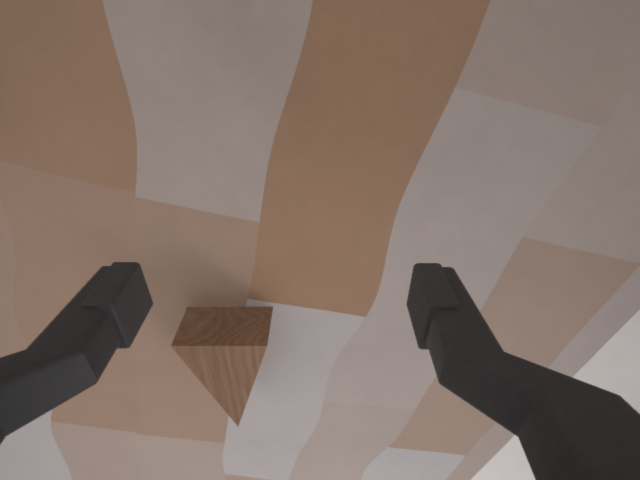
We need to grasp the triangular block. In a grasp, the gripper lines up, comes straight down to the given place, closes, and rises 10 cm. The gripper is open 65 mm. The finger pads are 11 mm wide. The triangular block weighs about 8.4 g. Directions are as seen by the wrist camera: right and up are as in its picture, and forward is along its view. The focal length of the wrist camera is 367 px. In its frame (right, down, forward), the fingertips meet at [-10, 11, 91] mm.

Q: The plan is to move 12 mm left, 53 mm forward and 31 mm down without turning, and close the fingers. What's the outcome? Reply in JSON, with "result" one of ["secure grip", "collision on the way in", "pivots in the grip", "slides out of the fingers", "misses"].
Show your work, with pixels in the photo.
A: Open fingertips: [180, 345] and [345, 346]
Their height above the table: 2 mm
Way in: clear.
The fingers overlap it by 16 mm from their tips.
Width at the pads: 23 mm
Once gripped, the pads press on it about 20° from head-on.
Weight: about 8.4 g
Center of mass: [231, 355], 3 mm horizontally from the middle of where it's gripped
The pads can hold that.
Answer: {"result": "secure grip"}

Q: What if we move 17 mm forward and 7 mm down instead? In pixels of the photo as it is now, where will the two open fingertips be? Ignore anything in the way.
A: [175, 299] and [395, 300]

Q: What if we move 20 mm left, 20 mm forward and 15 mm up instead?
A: [111, 226] and [326, 227]
